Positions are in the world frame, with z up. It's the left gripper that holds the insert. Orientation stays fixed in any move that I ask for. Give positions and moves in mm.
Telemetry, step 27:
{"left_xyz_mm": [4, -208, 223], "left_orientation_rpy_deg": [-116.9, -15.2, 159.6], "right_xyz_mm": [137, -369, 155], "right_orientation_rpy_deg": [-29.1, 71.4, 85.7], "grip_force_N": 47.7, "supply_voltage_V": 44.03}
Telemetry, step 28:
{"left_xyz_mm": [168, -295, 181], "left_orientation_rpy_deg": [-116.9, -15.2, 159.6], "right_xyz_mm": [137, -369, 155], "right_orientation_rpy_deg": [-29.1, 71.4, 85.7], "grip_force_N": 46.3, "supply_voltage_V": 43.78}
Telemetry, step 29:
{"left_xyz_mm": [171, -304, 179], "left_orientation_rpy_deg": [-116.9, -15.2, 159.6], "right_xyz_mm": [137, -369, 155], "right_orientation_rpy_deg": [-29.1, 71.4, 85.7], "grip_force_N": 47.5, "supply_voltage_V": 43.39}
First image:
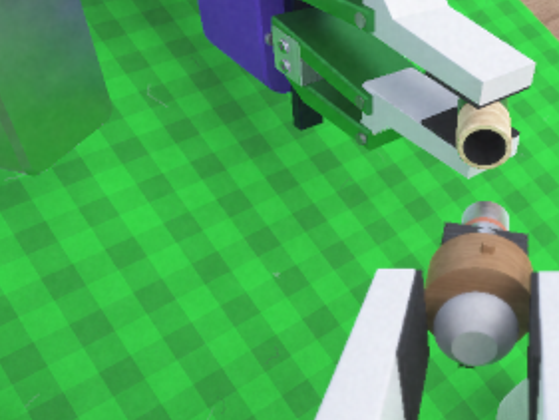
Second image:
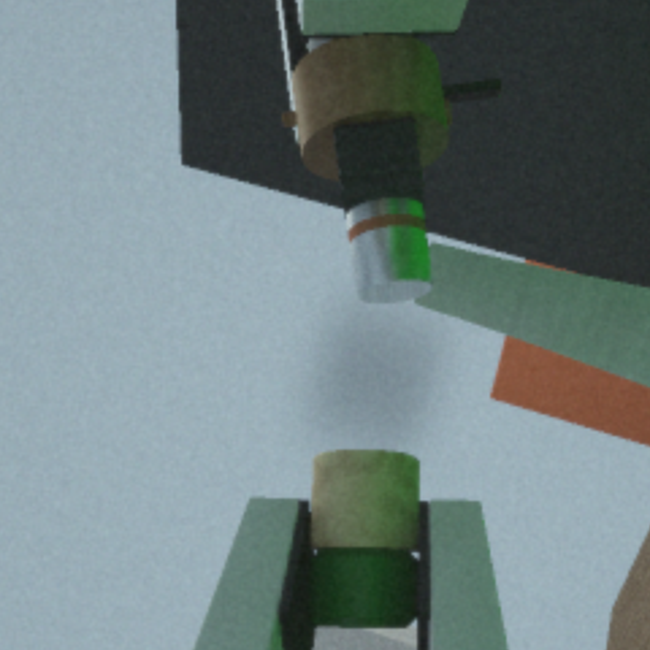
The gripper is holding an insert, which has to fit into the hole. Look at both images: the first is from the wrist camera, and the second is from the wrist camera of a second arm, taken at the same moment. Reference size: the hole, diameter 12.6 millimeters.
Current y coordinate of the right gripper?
-369
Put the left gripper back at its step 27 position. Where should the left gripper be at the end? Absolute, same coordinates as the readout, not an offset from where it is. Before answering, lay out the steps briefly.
Now at [171, -304, 179]
Move by [-167, 96, 44]
x: 171 - 167 = 4
y: -304 + 96 = -208
z: 179 + 44 = 223
Final answer: [4, -208, 223]
